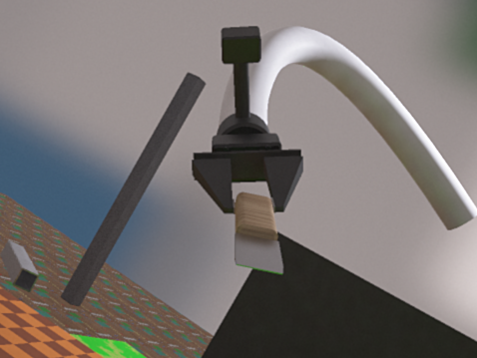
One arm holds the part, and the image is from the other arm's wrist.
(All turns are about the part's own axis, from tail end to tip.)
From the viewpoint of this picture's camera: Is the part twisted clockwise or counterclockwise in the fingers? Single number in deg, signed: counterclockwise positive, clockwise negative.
-13
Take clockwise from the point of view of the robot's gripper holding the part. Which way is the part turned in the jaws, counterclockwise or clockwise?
Counterclockwise
